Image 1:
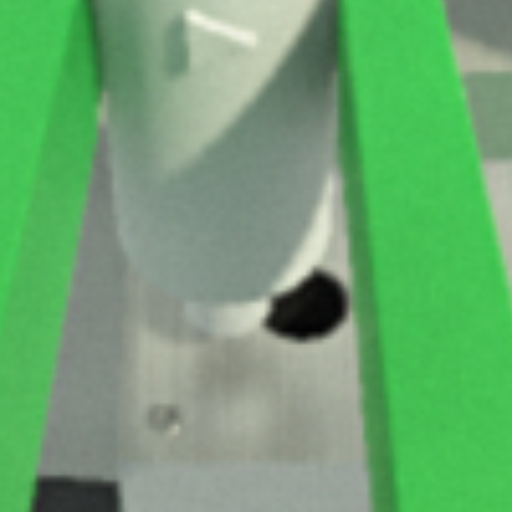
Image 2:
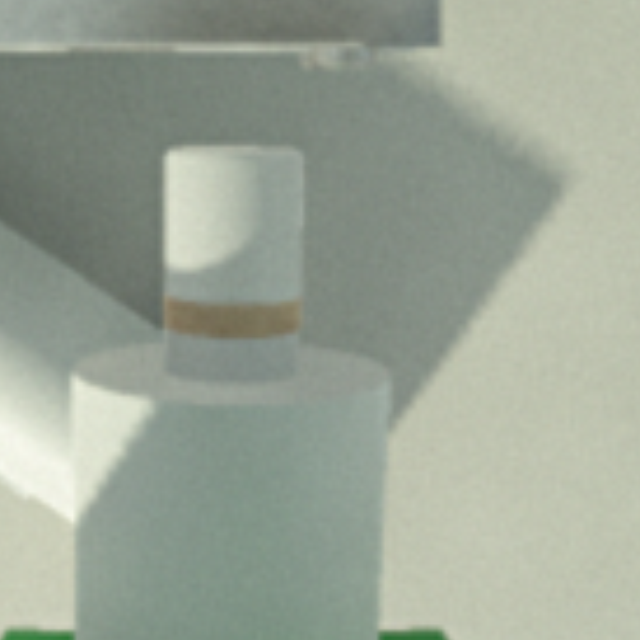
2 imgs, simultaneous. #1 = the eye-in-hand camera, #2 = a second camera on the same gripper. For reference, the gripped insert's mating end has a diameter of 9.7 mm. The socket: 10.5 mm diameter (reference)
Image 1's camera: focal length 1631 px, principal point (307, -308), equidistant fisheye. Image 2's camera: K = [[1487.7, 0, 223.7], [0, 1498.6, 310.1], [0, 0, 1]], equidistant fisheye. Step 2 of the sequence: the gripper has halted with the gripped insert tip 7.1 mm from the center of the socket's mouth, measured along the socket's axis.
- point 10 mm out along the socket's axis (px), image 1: (302, 253)
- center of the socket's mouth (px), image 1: (302, 303)
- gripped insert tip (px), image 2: (235, 149)
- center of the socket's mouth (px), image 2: (118, 48)
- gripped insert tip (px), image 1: (226, 304)
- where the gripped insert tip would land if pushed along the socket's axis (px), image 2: (236, 48)
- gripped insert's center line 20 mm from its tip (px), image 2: (230, 429)
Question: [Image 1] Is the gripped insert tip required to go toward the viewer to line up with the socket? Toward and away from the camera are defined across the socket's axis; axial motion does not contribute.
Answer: no
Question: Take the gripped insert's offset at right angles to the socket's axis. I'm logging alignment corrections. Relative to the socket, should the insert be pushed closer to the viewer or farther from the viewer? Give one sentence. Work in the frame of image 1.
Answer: It should be pushed farther from the viewer.
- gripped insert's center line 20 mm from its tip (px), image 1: (223, 195)
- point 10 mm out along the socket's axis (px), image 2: (117, 184)
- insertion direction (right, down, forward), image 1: [-0.01, 0.84, 0.54]
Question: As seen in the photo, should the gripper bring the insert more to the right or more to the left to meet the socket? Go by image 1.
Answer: It should bring it more to the right.
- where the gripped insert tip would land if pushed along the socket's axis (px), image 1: (228, 338)
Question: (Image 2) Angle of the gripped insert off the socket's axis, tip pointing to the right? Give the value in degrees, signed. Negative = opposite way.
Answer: 1
